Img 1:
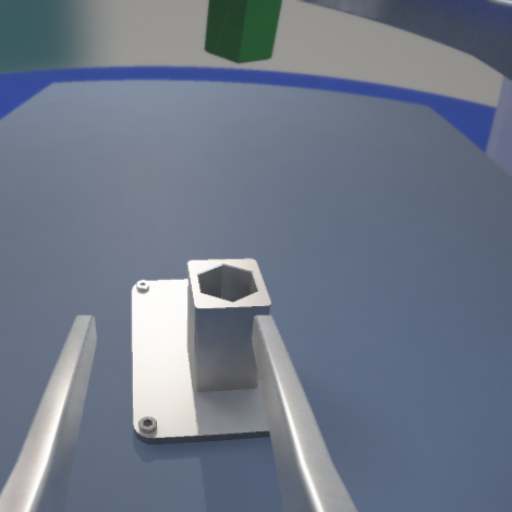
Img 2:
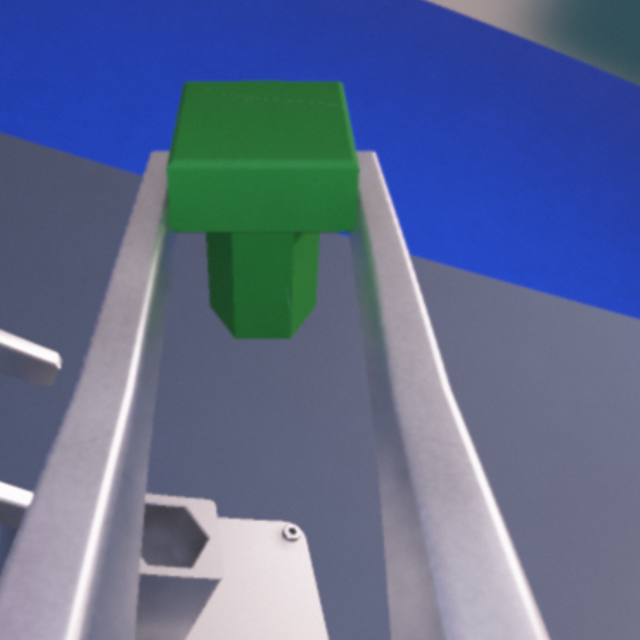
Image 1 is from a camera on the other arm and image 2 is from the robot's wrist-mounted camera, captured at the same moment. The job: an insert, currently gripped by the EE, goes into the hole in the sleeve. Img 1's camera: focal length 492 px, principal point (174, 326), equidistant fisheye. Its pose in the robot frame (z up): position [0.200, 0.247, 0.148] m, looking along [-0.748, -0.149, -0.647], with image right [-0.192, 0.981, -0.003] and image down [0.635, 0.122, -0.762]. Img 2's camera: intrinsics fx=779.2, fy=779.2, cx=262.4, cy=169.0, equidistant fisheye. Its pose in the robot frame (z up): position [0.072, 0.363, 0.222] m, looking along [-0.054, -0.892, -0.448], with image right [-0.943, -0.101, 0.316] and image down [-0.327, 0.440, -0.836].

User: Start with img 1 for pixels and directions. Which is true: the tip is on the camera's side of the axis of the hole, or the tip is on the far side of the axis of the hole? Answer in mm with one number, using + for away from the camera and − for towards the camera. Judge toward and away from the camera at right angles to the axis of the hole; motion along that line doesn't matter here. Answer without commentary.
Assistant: -0.3

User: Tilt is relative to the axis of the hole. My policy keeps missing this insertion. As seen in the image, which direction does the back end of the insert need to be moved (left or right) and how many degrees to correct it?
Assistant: Left, 5 degrees

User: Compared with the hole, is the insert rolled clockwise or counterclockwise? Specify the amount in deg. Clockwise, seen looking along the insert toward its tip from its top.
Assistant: 8 degrees clockwise

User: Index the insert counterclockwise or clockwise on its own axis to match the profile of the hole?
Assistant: Counterclockwise

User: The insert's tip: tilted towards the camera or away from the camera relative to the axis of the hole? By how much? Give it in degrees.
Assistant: 18 degrees away

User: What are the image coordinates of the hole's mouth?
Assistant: (227, 281)

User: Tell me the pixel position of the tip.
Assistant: (237, 48)

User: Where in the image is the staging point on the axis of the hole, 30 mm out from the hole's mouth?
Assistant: (232, 206)

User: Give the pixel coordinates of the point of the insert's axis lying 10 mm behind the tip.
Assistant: (241, 18)

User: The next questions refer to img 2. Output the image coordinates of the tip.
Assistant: (262, 310)

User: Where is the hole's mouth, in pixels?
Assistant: (167, 534)

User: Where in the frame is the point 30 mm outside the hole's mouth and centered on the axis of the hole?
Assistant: (196, 469)

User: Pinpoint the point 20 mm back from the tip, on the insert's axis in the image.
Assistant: (262, 232)

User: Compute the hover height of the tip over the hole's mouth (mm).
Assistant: 81.7

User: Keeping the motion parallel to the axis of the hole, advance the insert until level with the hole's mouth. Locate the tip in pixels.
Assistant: (166, 530)

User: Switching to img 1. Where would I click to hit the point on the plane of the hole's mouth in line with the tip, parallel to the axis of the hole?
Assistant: (224, 281)
